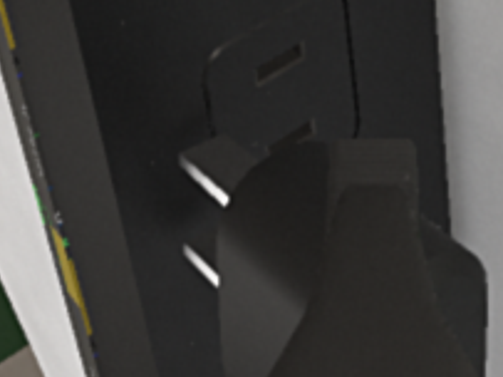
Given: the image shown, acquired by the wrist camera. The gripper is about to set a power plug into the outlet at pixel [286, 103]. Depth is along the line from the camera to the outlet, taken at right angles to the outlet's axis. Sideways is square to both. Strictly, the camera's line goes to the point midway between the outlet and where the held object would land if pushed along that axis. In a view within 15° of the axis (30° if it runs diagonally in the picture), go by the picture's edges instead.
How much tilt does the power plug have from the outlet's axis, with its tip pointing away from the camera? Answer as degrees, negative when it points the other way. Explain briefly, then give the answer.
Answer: Tip at (203, 191)
20 mm back along its center line: (300, 282)
If it were straight, that would be at (302, 290)
The difference has a component of 6.0 px toward the camera
At about 5.36 px/mm, that's 6.0 / 5.36 = 1.1 mm
Its back end leans asin(1.1 / 20) = 3° that way, so its tip points away from the camera
Answer: 3
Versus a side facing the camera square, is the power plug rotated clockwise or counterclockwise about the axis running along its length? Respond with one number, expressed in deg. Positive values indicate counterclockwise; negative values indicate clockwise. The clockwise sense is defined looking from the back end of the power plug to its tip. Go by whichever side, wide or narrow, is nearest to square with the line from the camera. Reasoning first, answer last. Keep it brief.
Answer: Across its tip, its midline runs from (180, 202) to (225, 181)
Square to the camera, that would run from (185, 213) to (220, 171)
So it's rolled about 34° clockwise
Answer: -34
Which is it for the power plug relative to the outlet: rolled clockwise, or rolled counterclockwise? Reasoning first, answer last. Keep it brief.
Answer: Across its tip, its midline runs from (180, 202) to (225, 181)
Matched to the outlet, that would run from (180, 205) to (224, 178)
So it's rolled about 9° clockwise
Answer: clockwise
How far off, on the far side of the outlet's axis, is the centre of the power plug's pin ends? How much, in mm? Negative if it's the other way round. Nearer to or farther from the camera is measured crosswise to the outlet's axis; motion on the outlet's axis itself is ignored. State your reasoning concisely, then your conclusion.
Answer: Tip at (203, 191), outlet at (286, 103)
Gap along the axis ≈ 1.5 mm
Pushed straight in, it lands at (196, 185)
Its miss has a component of 16.8 px toward the camera
Scale that way ≈ 5.28 px/mm
Offset = 16.8 / 5.28 = 3.2 mm
Answer: -3.2
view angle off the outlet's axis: 50 degrees
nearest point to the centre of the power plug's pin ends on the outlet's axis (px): (293, 109)
